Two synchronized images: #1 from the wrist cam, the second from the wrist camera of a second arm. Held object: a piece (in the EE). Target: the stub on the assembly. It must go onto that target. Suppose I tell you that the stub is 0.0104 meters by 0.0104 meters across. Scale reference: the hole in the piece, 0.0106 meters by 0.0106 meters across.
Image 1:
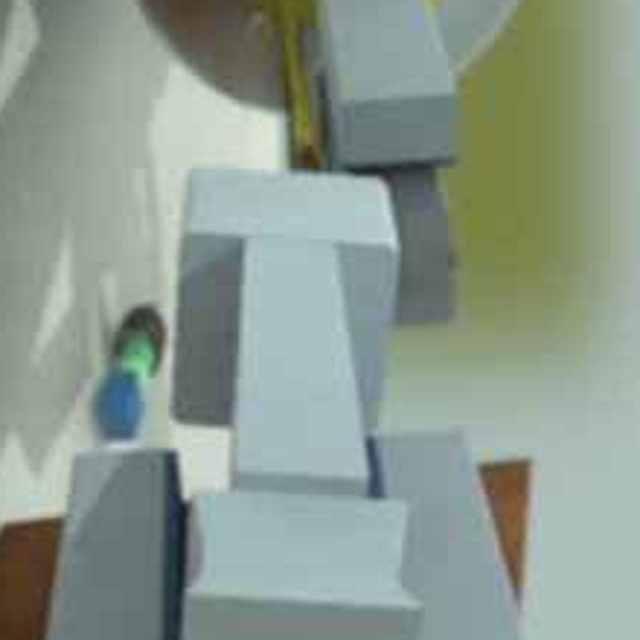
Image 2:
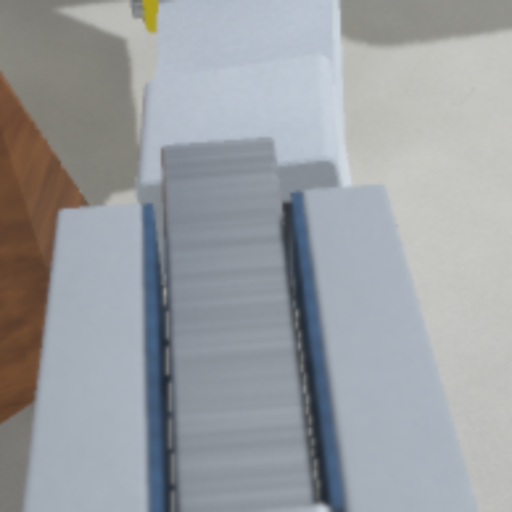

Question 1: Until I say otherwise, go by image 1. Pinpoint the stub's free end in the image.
[401, 258]
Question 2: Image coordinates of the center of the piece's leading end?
[279, 264]
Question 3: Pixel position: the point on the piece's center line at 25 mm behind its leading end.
[282, 376]
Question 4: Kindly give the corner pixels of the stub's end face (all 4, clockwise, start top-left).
[351, 216], [450, 210], [449, 297], [353, 303]
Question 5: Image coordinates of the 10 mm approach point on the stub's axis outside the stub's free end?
[411, 302]
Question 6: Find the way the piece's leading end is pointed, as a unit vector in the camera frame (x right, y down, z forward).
[0.01, -0.52, 0.85]
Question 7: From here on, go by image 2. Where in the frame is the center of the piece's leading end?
[252, 246]
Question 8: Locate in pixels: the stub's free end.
[220, 183]
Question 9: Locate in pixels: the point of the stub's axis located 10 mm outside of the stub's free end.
[215, 116]
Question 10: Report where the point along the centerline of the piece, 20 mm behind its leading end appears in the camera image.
[251, 125]
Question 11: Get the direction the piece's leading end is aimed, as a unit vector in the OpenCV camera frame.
[0.00, 0.69, -0.73]
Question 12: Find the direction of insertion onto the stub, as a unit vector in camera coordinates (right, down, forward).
[0.07, 0.70, -0.71]
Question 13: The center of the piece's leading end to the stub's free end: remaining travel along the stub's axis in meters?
0.0048 m
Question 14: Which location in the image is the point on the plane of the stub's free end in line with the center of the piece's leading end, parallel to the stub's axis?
[255, 279]
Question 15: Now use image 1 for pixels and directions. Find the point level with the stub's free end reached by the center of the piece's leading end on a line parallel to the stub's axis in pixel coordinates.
[277, 243]
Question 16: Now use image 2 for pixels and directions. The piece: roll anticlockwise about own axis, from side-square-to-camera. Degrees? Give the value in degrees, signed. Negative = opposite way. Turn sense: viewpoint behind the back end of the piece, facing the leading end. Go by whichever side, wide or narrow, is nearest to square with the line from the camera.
-9.8
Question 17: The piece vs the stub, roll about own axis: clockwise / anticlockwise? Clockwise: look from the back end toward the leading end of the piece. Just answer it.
clockwise
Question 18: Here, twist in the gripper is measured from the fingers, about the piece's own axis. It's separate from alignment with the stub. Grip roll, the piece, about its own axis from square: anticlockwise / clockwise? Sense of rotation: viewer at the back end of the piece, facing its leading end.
clockwise
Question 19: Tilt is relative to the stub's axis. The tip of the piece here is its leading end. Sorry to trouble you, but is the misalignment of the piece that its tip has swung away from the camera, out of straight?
No
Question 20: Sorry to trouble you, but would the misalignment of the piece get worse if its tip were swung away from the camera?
No
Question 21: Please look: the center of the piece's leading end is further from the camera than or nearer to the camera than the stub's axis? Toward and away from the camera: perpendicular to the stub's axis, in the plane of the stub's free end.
further
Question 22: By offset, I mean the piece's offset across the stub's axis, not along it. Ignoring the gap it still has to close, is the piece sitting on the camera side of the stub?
No
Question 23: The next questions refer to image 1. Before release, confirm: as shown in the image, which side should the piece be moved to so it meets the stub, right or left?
Right
